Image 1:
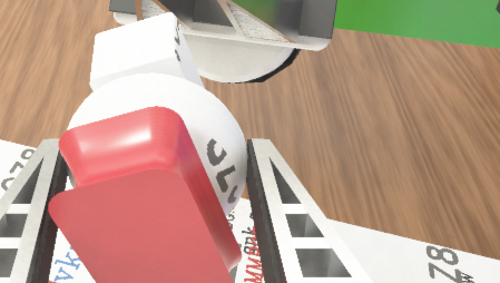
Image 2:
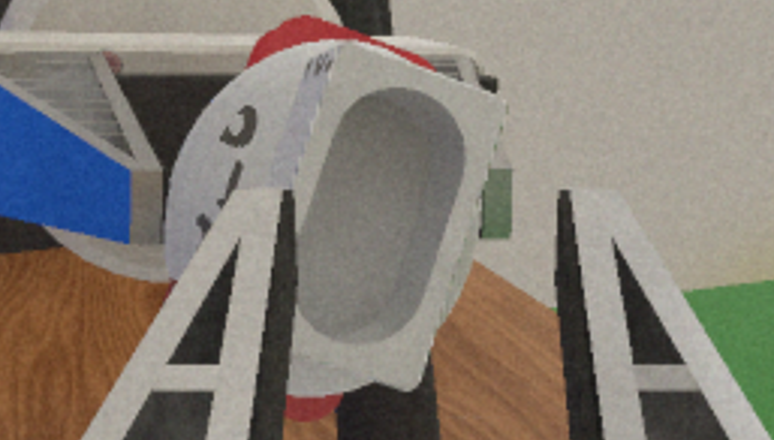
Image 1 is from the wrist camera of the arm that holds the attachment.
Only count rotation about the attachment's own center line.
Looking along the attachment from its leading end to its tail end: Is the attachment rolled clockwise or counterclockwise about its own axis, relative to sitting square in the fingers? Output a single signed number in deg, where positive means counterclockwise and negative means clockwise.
-20
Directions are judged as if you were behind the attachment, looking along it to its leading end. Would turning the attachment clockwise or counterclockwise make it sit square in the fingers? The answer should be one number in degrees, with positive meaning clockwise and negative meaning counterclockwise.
20
